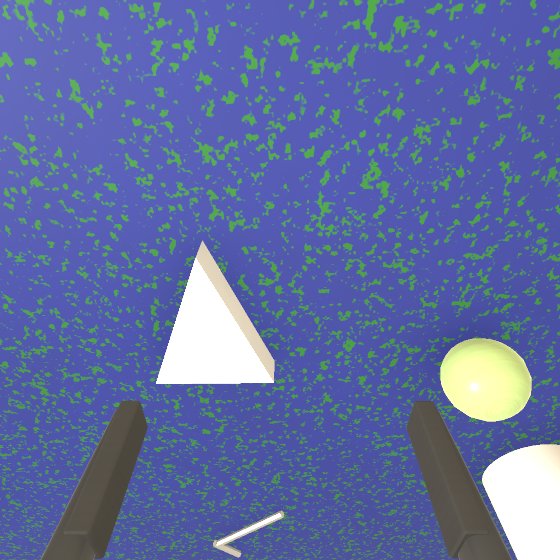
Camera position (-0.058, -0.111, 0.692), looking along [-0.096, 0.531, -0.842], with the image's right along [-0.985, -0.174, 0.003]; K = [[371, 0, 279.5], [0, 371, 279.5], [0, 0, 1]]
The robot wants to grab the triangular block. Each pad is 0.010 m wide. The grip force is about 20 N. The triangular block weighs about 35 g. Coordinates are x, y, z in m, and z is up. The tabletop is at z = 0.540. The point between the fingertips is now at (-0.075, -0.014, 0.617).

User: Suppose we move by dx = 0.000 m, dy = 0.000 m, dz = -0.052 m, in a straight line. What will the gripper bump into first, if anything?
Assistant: Nothing

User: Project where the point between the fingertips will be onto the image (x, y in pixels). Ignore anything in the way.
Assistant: (277, 312)

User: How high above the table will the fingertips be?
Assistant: 0.024 m

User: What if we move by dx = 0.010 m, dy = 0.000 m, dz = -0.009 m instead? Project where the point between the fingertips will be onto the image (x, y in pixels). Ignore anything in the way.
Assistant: (249, 388)

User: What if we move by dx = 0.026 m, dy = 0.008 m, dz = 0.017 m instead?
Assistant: (179, 471)

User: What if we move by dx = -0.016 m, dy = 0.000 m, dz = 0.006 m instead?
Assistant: (330, 435)

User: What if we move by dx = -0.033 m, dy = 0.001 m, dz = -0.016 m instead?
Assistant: (369, 388)
